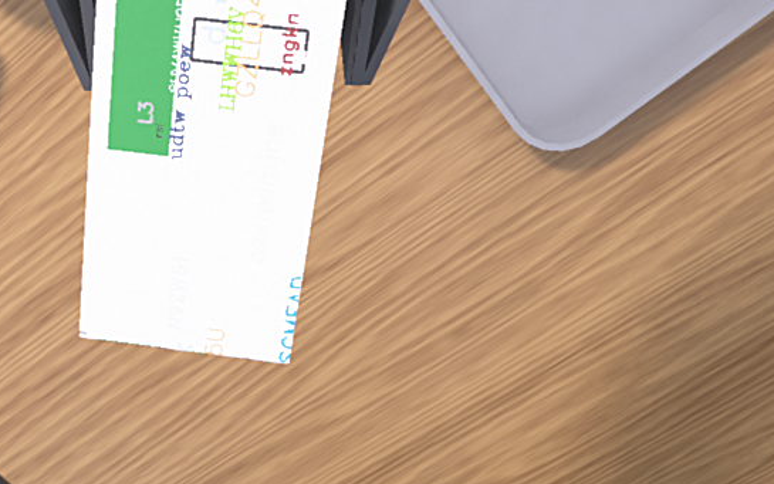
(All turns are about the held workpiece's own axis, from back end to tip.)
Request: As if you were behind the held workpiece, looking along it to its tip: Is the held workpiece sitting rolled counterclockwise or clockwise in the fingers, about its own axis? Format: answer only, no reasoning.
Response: clockwise
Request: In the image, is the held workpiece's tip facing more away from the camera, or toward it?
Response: away
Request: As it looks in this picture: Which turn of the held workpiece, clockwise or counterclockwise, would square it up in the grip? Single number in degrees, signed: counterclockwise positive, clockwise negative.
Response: 5
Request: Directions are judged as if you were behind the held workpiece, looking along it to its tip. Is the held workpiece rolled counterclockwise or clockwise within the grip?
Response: clockwise
